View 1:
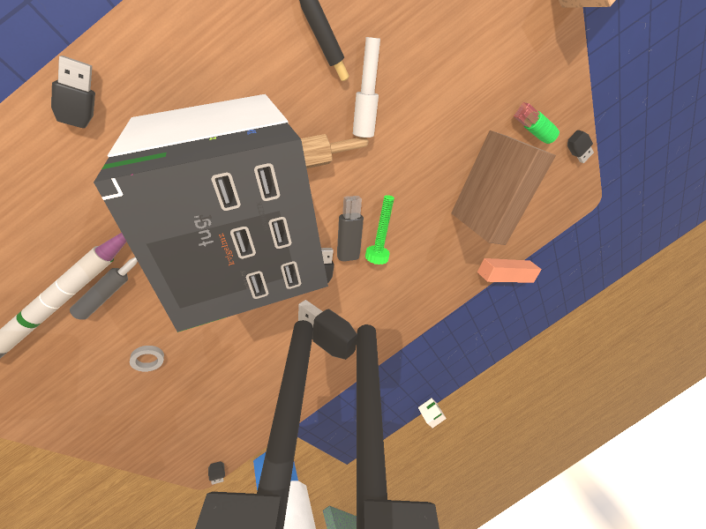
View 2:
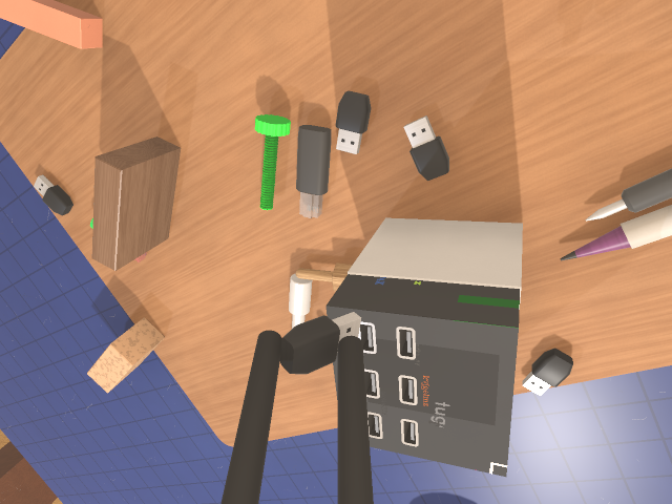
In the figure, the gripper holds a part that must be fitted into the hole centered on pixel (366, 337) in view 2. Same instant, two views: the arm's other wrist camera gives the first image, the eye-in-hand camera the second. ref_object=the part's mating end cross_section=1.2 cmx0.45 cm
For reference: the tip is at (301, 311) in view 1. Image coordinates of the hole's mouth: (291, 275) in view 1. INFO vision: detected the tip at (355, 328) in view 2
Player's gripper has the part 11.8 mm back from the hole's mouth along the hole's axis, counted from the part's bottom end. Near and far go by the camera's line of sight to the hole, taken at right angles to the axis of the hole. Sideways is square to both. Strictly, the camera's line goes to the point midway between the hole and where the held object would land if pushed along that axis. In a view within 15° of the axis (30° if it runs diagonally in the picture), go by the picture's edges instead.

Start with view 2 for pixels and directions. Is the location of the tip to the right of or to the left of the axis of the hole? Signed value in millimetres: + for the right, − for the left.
-5.5

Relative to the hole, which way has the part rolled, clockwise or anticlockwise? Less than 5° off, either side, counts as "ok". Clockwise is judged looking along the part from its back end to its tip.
clockwise

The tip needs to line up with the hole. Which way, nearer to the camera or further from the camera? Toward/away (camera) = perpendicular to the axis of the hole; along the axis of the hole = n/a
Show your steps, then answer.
View 2: tip at (355, 328), hole at (366, 337)
View 1: tip at (301, 311), hole at (291, 275)
Let g be the gap along the axis, d the offset away from view 2's camera, and s the offset to the right in view 2
s ≈ -5.5 mm
In view 2 it looks -1.3 mm out along the axis: 0.64 g + 0.77 d + 0.02 s = -1.3
In view 1 it looks 17.2 mm out along the axis: 0.6 g - 0.69 d - 0.41 s = 17.2
Solving: g = 11.8 mm, d = -11.4 mm
So: further

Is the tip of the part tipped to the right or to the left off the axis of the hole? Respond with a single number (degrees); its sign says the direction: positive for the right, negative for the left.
+30
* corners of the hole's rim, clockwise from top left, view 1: (283, 266), (293, 263), (299, 284), (288, 287)
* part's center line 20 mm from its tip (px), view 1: (333, 334)
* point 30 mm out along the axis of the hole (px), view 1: (306, 317)
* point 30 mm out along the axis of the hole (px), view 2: (341, 388)
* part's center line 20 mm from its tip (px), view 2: (311, 345)
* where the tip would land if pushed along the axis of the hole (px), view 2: (365, 310)
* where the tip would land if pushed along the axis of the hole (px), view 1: (296, 295)
